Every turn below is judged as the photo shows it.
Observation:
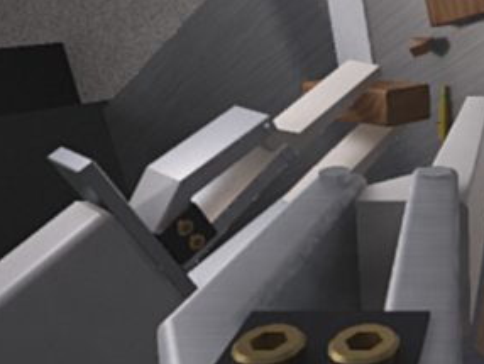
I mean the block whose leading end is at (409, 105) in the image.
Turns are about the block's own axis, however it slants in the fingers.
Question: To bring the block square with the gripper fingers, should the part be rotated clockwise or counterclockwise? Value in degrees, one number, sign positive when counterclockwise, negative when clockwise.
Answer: +31
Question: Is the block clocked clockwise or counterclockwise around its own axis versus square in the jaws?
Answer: clockwise
